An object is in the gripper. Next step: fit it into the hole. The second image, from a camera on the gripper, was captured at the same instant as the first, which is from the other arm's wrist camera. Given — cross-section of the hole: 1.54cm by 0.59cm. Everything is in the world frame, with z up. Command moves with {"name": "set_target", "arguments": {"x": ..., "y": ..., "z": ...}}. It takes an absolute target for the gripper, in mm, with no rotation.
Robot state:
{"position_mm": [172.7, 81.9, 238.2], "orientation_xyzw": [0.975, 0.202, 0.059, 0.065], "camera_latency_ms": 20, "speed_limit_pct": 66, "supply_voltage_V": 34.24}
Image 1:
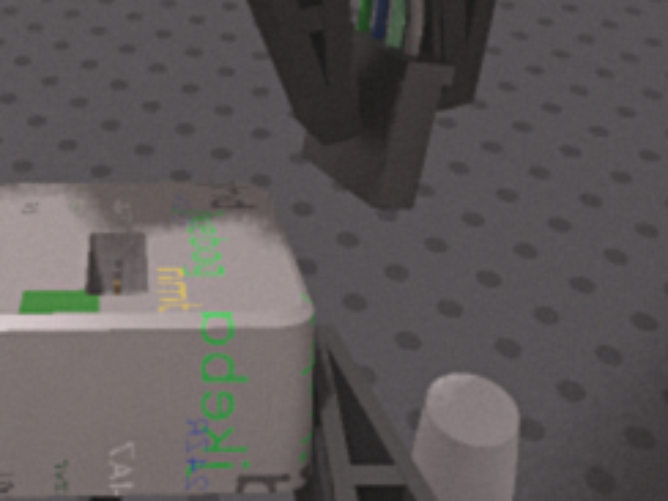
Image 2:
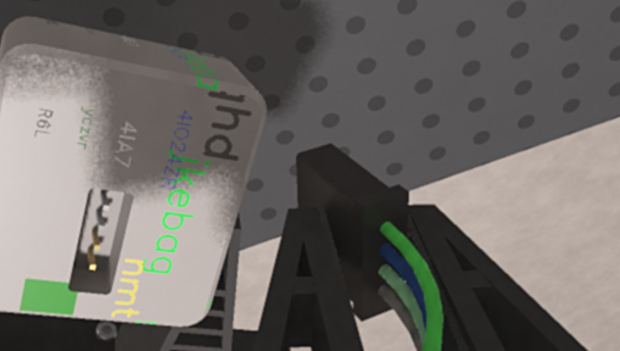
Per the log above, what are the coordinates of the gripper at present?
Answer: [172.7, 81.9, 238.2]
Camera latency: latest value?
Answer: 20 ms
